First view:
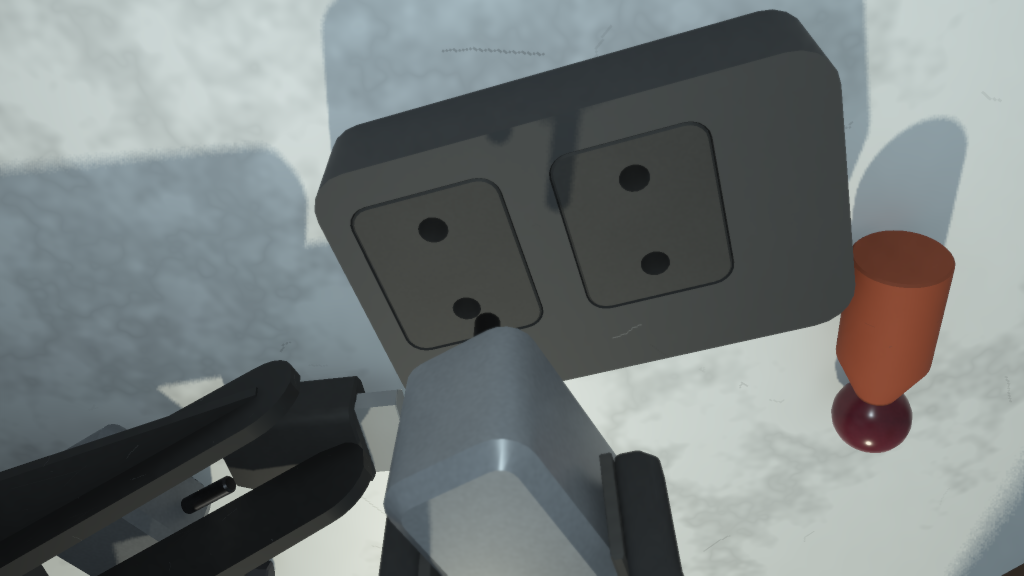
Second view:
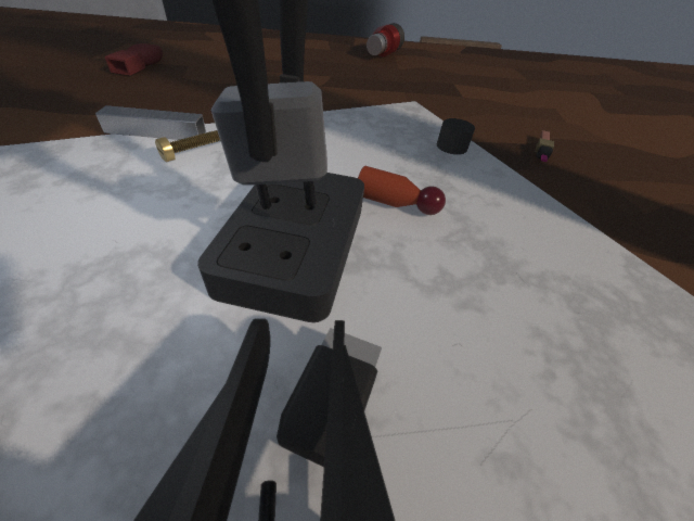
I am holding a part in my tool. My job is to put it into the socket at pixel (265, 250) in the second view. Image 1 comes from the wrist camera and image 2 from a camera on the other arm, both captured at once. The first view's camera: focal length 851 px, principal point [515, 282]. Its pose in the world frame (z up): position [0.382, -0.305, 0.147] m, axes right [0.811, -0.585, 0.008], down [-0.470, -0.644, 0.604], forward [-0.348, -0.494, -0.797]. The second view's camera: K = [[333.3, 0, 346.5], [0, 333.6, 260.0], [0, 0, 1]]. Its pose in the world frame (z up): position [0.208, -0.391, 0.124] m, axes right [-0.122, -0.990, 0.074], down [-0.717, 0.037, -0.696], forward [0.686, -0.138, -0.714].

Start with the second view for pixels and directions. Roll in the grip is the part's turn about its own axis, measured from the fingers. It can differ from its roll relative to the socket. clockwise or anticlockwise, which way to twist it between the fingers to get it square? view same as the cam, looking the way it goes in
clockwise
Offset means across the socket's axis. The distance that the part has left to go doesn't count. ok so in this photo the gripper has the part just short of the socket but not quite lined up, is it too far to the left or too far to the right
too far to the right
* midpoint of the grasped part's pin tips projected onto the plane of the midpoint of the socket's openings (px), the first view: [516, 292]
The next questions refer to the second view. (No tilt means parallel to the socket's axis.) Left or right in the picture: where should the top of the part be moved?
Right
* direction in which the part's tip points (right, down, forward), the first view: [0.01, -0.50, 0.87]
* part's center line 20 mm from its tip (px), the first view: [516, 437]
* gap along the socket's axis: 19 mm
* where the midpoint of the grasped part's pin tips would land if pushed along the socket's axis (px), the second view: [291, 239]
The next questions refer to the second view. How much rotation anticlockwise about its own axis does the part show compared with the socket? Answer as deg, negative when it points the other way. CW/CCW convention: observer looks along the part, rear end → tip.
15
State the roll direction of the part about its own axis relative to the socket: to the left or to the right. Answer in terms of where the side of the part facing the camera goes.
right
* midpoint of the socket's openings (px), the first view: [450, 270]
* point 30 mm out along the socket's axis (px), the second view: [257, 194]
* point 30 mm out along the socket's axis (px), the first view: [440, 382]
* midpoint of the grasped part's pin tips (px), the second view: [289, 205]
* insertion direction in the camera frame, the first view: [-0.01, -0.60, 0.80]
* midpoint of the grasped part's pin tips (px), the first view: [517, 361]
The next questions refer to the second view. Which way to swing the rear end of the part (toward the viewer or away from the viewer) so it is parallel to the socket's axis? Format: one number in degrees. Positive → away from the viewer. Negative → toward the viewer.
-4
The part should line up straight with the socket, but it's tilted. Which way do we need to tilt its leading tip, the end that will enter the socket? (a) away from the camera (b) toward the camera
a
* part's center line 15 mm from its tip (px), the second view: [282, 173]
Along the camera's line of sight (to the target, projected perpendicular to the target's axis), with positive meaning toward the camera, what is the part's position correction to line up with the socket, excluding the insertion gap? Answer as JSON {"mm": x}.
{"mm": 6}
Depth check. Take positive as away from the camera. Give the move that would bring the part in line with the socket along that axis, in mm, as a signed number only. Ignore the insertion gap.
-6
